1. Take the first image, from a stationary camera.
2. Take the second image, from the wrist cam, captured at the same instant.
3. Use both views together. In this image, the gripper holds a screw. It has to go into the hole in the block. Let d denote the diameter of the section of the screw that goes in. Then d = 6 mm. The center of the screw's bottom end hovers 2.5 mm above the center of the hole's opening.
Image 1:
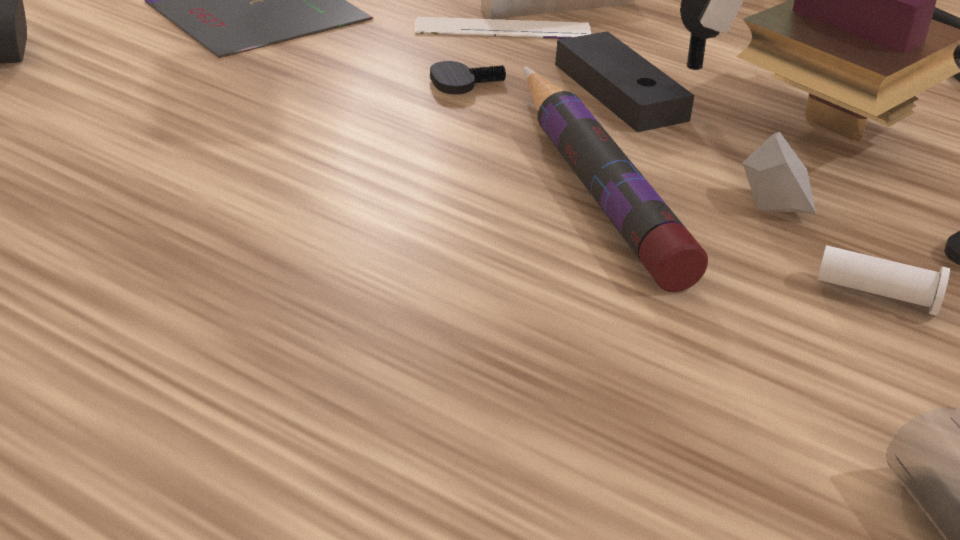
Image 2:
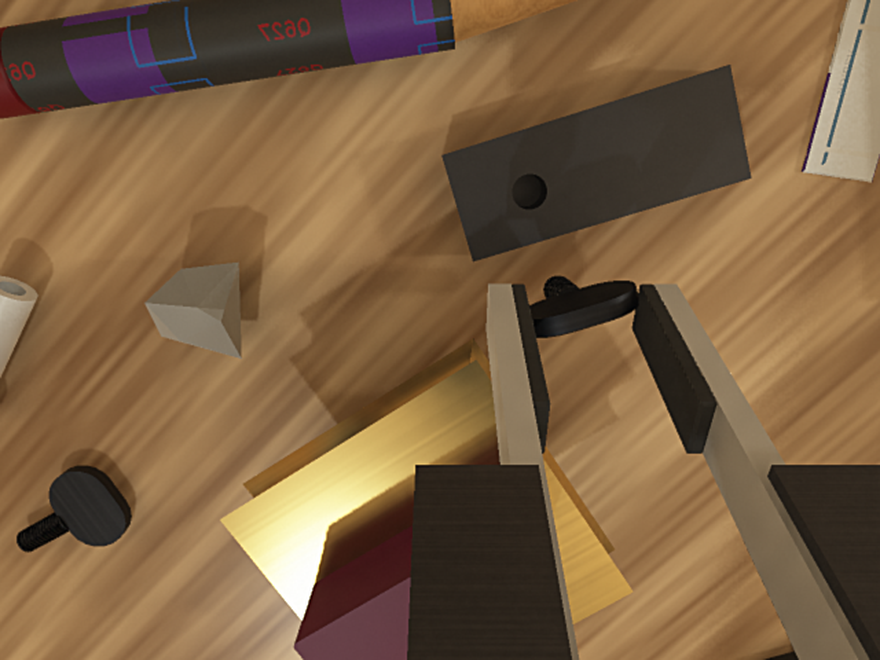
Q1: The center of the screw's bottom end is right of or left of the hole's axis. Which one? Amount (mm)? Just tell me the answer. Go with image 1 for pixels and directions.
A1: right, 16.0 mm
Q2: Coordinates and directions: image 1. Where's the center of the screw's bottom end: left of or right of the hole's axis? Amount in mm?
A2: right, 16.0 mm
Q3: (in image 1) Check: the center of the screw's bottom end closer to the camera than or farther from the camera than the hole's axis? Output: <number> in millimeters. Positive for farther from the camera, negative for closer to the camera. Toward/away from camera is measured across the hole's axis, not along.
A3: 12.5
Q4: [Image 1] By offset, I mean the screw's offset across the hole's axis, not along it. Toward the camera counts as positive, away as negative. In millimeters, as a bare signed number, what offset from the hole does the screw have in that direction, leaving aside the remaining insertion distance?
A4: -12.5
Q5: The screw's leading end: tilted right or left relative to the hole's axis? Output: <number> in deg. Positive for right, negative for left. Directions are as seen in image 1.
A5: 2
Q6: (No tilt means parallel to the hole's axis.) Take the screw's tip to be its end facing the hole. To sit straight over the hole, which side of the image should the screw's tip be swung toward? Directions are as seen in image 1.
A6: Left
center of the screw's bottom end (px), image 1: [694, 66]
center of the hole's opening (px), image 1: [646, 82]
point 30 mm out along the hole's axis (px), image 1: [657, 2]
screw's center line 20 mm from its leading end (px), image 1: [701, 14]
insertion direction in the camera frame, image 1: [-0.05, 0.82, 0.57]
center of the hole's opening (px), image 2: [529, 191]
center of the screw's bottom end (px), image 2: [557, 289]
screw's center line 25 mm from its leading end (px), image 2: [585, 314]
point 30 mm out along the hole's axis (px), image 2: [552, 201]
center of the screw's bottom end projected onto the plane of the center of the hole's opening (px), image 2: [555, 286]
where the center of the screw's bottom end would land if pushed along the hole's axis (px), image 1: [693, 73]
